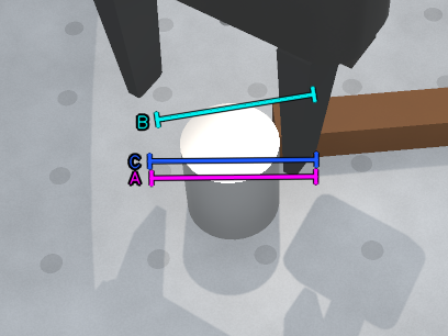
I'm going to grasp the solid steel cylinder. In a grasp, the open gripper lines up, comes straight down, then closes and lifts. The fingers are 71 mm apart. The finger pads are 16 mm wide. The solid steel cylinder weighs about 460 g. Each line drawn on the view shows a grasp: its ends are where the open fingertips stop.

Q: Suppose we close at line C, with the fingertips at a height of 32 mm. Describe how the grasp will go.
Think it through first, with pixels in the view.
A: Open fingertips: [149, 161] and [316, 159]
Way in: clear.
The fingers overlap it by 12 mm from their tips.
Width at the pads: 41 mm
Once gripped, the pads press on it head-on.
Weight: about 460 g
Center of mass: [231, 172], 1 mm horizontally from the middle of where it's gripped
The pads can hold that.
Answer: It's held firmly, and lifts cleanly.
